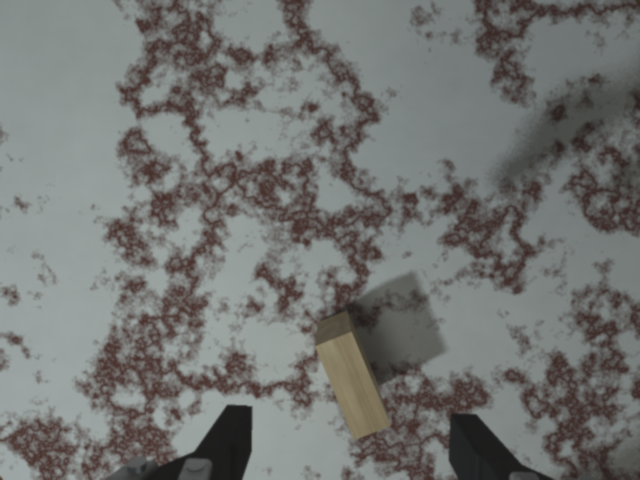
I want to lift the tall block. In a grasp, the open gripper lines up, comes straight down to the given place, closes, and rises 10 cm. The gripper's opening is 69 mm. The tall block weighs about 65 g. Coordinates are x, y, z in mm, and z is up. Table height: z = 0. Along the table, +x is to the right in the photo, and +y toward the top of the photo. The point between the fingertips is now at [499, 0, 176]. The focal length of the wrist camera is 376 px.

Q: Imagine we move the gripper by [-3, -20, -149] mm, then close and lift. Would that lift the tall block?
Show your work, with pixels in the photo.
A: Open fingertips: [288, 346] and [380, 349]
Their height above the table: 27 mm
Way in: clear.
The fingers overlap it by 33 mm from their tips.
Width at the pads: 37 mm
Once gripped, the pads press on it head-on.
Weight: about 65 g
Center of mass: [350, 368], 16 mm horizontally from the middle of where it's gripped
The pads can hold that.
Answer: Yes

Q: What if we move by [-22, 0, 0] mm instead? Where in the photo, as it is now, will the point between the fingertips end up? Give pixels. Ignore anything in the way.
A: [286, 431]

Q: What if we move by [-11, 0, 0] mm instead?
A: [317, 432]

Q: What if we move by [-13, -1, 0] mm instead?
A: [313, 435]

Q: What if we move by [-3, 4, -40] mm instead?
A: [337, 376]

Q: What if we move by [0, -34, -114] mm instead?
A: [339, 385]

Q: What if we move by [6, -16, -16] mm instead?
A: [361, 450]

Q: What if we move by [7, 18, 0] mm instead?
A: [370, 381]
